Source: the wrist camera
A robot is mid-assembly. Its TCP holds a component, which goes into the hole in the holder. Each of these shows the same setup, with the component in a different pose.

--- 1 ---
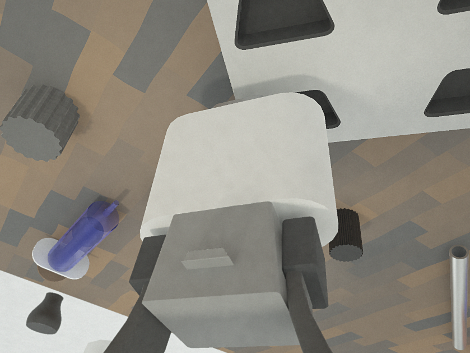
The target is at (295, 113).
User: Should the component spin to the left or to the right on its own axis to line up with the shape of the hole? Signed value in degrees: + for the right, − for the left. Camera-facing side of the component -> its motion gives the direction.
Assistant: 4

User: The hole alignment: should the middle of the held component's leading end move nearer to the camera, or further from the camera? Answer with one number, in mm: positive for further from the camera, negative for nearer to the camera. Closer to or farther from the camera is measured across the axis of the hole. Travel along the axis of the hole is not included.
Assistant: 1

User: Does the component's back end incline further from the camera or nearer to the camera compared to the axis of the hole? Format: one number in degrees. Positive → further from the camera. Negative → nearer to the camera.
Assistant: 0

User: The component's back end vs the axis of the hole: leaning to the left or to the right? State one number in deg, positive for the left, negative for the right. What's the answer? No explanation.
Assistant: -2

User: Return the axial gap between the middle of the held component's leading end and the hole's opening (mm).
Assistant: 5

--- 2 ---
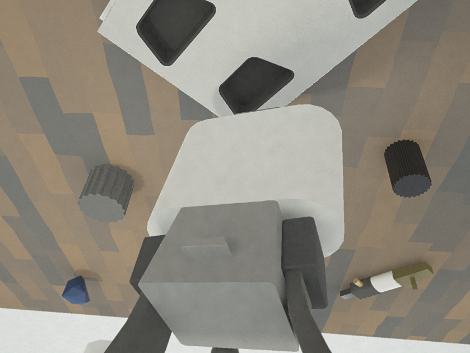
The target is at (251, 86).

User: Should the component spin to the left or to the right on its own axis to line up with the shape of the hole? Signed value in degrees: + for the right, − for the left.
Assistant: -32

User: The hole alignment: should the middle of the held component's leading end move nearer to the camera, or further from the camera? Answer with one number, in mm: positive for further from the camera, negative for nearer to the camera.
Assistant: -6

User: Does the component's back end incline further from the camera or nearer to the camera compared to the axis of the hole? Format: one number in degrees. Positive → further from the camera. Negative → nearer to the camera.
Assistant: -5

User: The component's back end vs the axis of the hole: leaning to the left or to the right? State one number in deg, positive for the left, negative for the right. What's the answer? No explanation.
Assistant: 6

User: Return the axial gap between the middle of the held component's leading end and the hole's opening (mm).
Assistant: 19

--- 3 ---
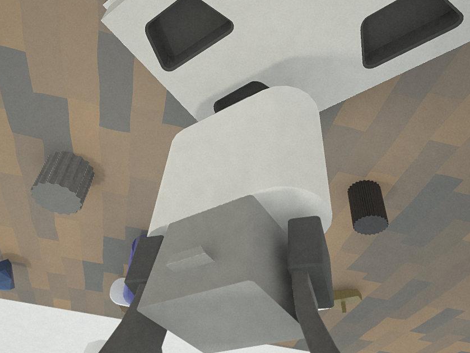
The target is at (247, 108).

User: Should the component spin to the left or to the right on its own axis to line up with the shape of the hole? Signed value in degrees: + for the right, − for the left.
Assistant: -3

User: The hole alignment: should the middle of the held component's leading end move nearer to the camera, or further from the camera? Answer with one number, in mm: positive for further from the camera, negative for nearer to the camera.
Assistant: 2

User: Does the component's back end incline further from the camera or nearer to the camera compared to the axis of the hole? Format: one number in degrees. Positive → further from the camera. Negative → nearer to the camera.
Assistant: -2

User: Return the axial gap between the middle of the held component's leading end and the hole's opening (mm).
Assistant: 10

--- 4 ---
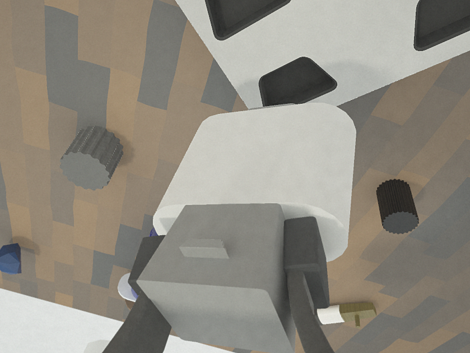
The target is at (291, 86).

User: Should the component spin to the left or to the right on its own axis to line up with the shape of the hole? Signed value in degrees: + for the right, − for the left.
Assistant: -15

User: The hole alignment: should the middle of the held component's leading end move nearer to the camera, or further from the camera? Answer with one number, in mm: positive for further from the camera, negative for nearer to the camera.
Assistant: -4

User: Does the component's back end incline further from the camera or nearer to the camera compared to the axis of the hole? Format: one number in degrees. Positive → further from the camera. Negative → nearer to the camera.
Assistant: 2

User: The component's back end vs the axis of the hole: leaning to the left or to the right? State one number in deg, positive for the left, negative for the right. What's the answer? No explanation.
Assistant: 7

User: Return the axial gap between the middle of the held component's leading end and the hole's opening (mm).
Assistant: 21
